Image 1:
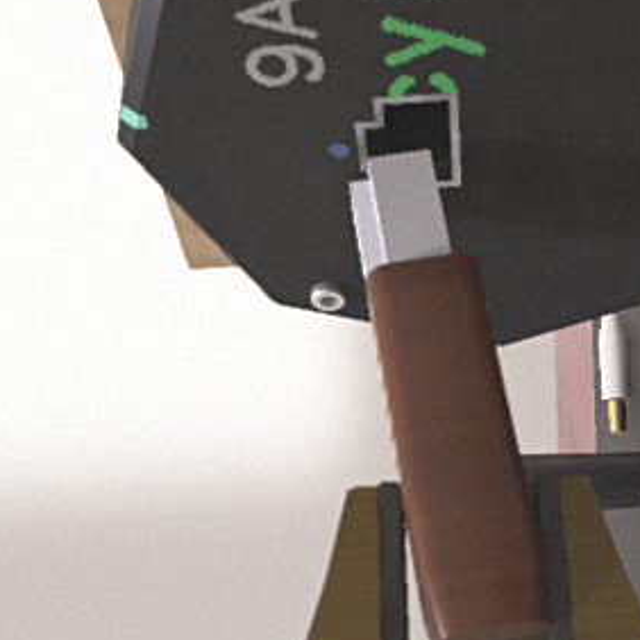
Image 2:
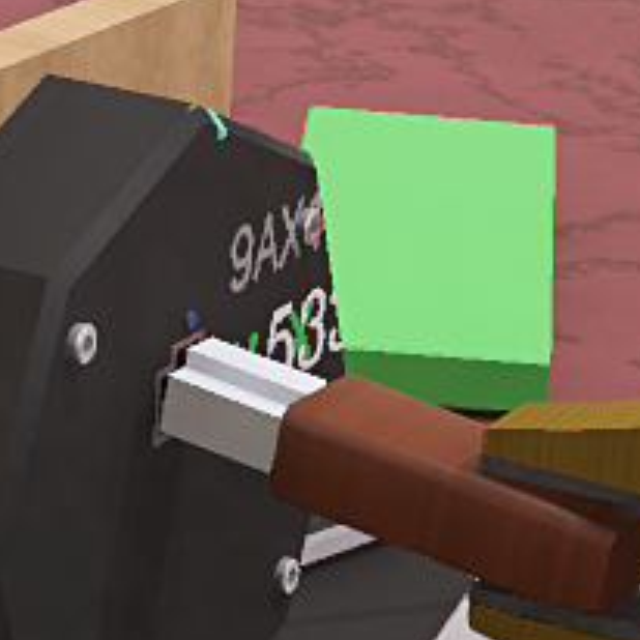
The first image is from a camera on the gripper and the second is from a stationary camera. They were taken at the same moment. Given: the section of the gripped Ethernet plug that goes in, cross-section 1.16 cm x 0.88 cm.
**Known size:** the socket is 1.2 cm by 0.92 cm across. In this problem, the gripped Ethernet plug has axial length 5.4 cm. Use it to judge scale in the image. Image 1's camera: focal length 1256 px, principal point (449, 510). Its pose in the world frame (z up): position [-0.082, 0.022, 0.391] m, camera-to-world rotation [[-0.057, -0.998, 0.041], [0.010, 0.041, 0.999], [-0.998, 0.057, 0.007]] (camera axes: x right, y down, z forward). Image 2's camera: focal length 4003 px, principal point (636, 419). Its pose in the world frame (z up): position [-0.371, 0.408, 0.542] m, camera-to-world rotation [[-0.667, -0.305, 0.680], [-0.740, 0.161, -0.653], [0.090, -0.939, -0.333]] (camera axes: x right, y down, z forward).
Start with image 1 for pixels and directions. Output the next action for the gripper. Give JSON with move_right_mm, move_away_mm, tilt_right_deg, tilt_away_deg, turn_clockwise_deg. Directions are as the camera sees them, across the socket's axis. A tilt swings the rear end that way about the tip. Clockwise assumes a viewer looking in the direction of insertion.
{"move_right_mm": 2.1, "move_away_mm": -4.1, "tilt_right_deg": -7, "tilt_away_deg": -2, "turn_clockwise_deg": 0}
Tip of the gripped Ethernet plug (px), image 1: (401, 189)
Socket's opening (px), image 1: (418, 143)
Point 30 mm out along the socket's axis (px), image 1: (430, 375)
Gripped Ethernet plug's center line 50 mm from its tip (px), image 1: (484, 609)
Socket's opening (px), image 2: (185, 393)
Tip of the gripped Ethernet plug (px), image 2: (189, 388)
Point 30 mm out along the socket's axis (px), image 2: (430, 449)
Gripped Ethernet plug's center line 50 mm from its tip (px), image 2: (594, 544)
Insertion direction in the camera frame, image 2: [-0.92, -0.21, 0.33]
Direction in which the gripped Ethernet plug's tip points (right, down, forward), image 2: [-0.89, -0.33, 0.32]
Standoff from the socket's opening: 2.6 mm
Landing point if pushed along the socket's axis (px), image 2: (168, 383)
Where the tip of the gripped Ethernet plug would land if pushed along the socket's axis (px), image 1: (400, 170)
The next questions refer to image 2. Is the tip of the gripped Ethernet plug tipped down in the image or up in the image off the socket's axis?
Up
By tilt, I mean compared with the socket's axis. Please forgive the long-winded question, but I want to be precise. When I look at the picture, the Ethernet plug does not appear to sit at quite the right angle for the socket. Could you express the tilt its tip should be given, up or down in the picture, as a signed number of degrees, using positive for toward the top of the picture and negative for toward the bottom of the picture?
-7°
